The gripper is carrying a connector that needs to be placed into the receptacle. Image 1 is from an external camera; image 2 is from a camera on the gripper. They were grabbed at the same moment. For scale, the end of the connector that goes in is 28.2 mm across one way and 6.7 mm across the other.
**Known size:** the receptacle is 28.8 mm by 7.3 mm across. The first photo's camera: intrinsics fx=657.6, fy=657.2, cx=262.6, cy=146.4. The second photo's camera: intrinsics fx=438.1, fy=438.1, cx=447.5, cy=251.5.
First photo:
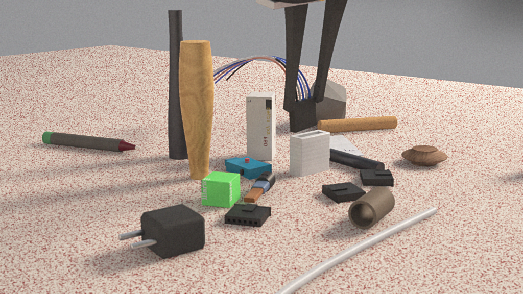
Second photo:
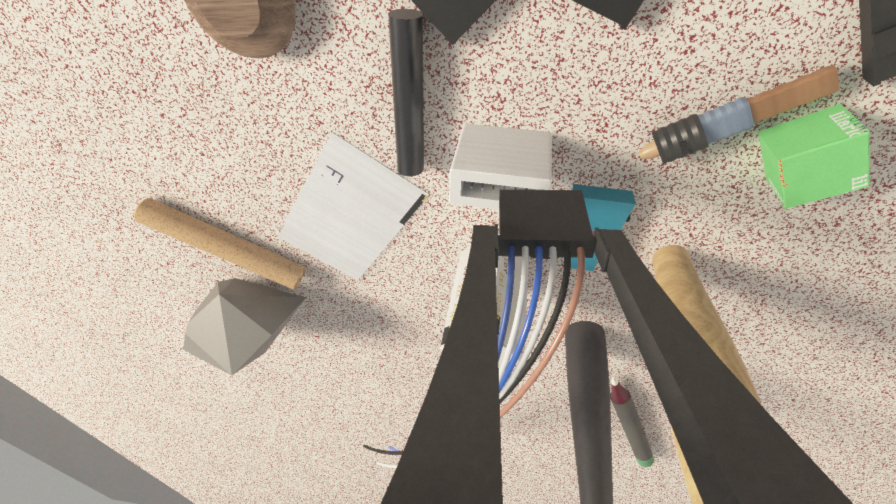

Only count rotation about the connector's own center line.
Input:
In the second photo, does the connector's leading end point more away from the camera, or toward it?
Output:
Away
